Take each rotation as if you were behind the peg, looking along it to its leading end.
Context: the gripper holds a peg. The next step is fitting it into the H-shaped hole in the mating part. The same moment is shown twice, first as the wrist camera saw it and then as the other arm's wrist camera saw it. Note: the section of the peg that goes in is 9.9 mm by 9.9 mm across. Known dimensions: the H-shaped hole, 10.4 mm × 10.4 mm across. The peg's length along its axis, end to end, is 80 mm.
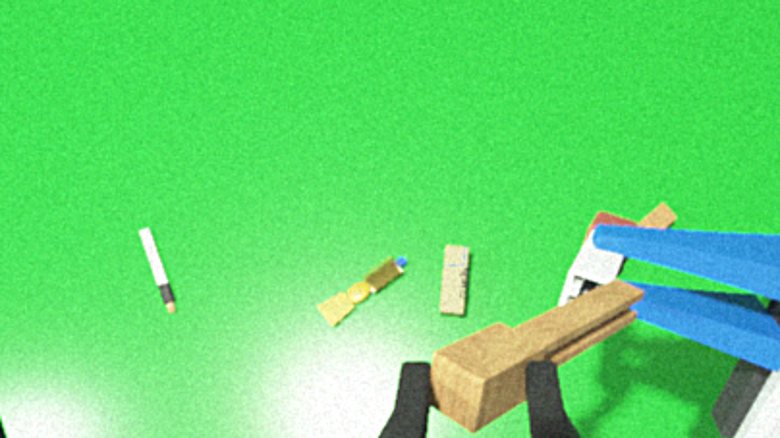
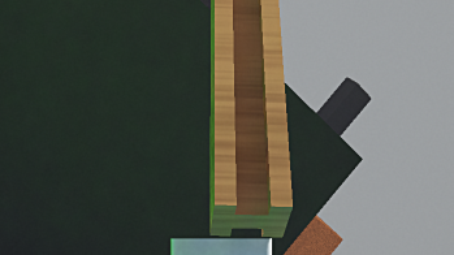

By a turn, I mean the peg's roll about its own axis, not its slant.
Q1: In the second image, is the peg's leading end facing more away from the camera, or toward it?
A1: toward
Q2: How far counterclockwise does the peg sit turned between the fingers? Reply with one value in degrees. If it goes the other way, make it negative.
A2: -11.9
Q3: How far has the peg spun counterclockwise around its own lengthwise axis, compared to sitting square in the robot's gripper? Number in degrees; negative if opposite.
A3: -11.9
